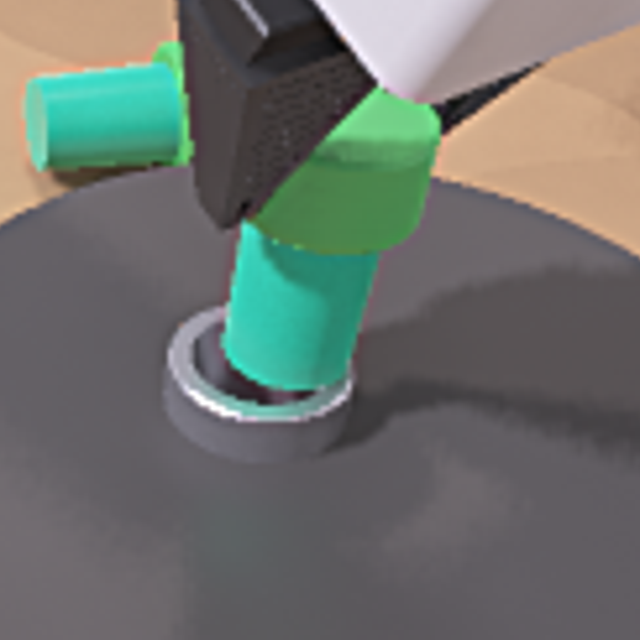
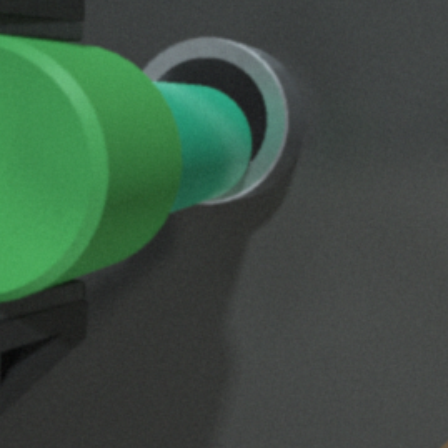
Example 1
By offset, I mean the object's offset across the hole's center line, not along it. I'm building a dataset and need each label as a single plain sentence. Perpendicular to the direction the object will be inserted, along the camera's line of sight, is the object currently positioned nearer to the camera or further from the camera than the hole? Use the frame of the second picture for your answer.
It is positioned further from the camera.

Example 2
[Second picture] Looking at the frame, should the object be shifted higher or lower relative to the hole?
Higher

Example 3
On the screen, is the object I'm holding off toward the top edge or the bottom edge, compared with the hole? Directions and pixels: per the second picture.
bottom

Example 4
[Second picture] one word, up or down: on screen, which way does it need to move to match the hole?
up

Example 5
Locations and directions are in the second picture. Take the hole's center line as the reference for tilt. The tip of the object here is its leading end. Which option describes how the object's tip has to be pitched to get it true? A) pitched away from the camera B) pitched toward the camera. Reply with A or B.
A

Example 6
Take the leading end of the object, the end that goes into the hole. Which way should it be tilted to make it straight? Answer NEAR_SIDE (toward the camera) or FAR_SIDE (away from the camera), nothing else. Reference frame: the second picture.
FAR_SIDE

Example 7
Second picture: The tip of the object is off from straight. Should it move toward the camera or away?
away

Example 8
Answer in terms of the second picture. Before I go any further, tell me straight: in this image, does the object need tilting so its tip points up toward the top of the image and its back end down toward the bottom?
No
